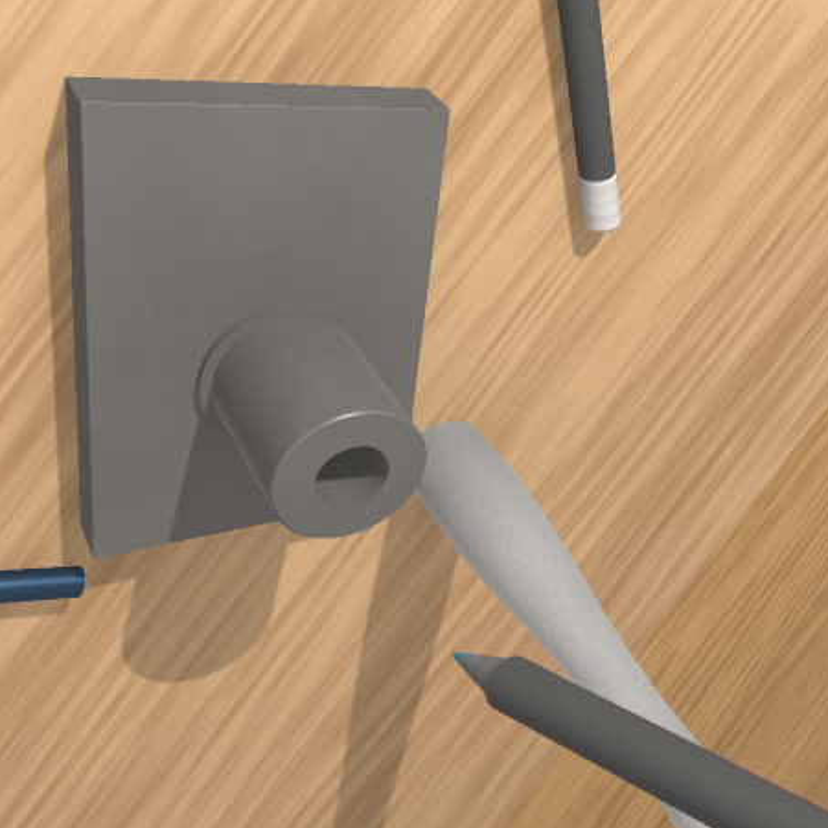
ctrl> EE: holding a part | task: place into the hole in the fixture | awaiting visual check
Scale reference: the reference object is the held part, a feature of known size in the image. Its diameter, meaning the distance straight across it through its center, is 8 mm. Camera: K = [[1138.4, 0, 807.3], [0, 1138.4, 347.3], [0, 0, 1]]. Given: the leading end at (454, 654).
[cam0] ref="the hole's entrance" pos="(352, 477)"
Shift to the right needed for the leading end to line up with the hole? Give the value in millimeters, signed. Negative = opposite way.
1.4

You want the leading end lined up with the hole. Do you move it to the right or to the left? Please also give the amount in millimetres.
1.4 mm right

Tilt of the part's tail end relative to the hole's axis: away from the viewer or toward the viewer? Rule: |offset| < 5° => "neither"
Toward

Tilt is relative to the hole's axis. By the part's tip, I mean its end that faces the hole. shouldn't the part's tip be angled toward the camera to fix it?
yes

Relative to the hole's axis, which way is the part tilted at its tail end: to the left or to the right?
Right

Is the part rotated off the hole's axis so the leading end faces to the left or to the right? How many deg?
20° left

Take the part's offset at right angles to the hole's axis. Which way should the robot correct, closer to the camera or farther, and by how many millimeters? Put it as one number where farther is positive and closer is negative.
-2.8 mm

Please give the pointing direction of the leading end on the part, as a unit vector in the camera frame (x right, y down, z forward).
[-0.82, -0.20, 0.54]

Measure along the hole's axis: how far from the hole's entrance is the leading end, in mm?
41.8 mm

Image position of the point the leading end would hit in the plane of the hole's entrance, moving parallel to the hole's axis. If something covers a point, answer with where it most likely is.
(351, 491)
